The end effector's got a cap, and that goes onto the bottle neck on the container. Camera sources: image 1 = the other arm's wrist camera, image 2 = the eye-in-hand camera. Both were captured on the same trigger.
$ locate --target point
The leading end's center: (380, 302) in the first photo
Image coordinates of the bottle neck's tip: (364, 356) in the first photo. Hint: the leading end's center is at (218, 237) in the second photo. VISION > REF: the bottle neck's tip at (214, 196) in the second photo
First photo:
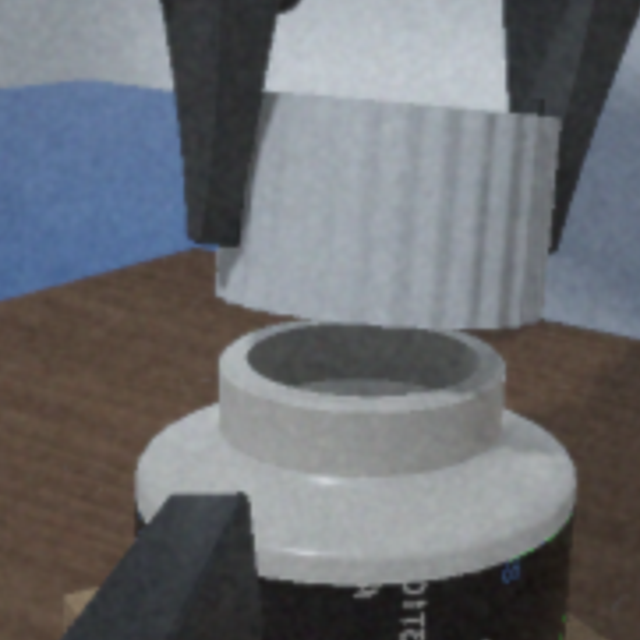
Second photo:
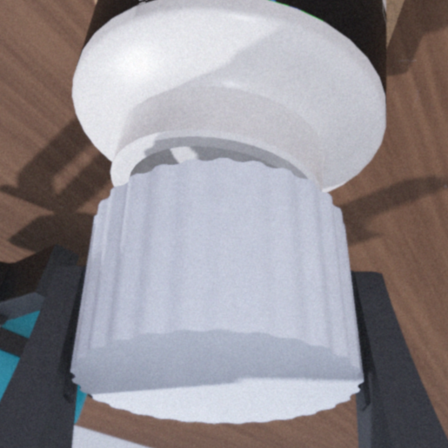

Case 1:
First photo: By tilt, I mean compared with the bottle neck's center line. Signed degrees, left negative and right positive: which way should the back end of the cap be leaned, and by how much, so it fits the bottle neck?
-3°
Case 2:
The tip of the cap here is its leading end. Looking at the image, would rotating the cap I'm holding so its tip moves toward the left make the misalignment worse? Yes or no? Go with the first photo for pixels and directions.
Yes
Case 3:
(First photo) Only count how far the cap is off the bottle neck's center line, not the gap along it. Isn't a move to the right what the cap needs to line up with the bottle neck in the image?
No
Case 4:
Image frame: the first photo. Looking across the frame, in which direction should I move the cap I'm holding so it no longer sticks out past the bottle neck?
To the left.
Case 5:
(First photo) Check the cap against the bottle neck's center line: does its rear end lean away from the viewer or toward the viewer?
Away
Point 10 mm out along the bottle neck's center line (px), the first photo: (366, 292)
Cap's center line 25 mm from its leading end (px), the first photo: (395, 134)
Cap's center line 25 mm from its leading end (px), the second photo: (216, 360)
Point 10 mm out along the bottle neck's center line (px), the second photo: (207, 241)
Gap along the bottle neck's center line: 8.4 mm
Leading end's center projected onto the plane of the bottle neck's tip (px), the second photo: (223, 199)
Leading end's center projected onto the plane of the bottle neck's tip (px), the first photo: (378, 356)
